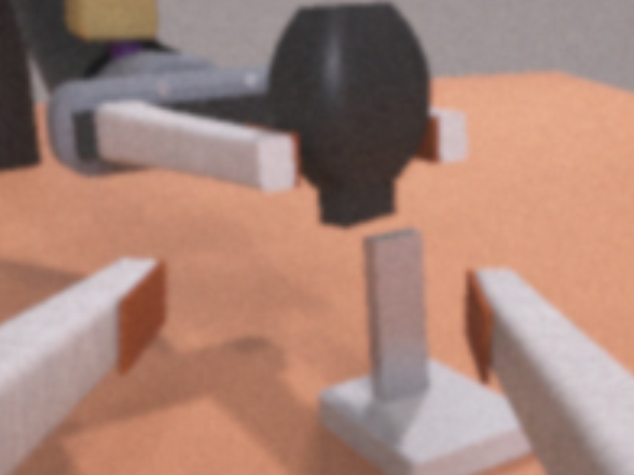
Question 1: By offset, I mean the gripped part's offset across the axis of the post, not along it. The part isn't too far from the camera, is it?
No, it isn't.
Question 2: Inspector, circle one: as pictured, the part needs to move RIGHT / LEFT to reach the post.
Right
